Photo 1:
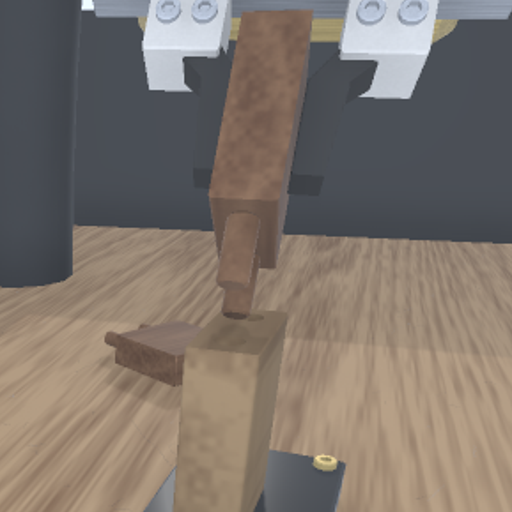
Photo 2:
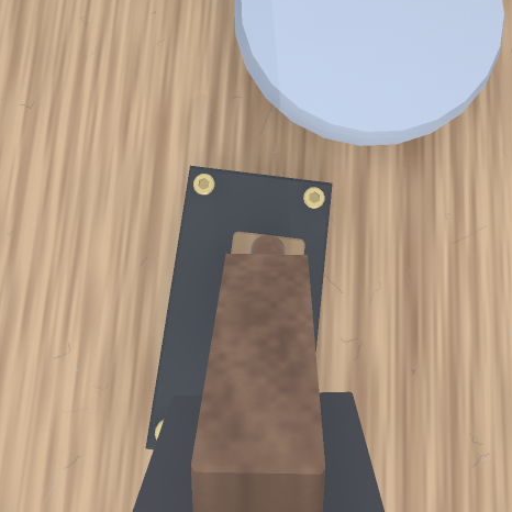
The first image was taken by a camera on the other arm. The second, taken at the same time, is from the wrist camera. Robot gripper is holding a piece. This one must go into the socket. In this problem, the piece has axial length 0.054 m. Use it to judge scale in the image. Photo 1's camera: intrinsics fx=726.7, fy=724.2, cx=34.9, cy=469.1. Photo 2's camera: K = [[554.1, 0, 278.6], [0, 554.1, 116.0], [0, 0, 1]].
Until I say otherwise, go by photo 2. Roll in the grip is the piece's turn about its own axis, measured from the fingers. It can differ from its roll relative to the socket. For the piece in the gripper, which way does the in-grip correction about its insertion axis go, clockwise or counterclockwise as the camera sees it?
counterclockwise
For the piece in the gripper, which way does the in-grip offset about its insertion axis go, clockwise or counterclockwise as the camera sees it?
clockwise
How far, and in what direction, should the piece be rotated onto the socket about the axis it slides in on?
6.1 degrees clockwise
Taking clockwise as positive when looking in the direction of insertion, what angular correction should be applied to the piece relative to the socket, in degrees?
6.1°
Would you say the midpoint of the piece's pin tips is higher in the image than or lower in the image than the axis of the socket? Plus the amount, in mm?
Higher, 6.7 mm
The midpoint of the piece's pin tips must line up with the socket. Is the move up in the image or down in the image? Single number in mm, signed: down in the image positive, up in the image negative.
6.7
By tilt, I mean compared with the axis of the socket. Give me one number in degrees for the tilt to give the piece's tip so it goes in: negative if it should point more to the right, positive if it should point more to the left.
+1.8°
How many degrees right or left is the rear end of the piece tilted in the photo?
1.8° left.
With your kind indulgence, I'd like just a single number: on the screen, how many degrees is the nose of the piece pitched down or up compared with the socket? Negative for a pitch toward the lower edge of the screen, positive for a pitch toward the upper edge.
+32.1°
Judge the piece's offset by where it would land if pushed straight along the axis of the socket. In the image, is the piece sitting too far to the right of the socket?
Yes
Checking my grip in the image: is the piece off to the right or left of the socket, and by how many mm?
Right, 1.6 mm
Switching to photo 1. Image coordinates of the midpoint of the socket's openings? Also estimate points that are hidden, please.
(239, 328)
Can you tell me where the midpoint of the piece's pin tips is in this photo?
(233, 301)
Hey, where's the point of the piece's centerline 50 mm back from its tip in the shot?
(273, 83)
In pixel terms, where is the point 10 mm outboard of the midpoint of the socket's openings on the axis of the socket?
(244, 284)
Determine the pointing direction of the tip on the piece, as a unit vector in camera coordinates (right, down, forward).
[-0.19, 0.98, -0.04]
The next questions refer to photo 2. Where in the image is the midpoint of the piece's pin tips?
(267, 292)
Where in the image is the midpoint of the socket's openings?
(259, 322)
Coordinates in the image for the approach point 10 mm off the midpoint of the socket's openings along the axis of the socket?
(259, 329)
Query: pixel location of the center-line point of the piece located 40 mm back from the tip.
(260, 479)
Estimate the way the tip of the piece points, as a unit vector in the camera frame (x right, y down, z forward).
[0.00, -0.33, 0.95]
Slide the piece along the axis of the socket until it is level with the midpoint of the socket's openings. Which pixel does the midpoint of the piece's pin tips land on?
(266, 289)
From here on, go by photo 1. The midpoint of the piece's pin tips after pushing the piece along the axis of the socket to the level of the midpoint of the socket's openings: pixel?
(229, 336)
